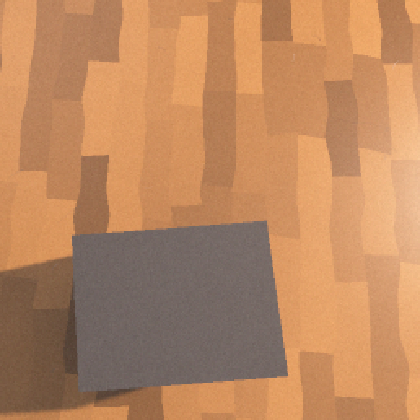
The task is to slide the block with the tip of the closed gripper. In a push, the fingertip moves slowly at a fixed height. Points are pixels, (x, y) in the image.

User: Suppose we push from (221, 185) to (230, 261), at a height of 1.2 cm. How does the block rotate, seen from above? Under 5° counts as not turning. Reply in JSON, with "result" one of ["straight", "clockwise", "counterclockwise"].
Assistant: {"result": "clockwise"}
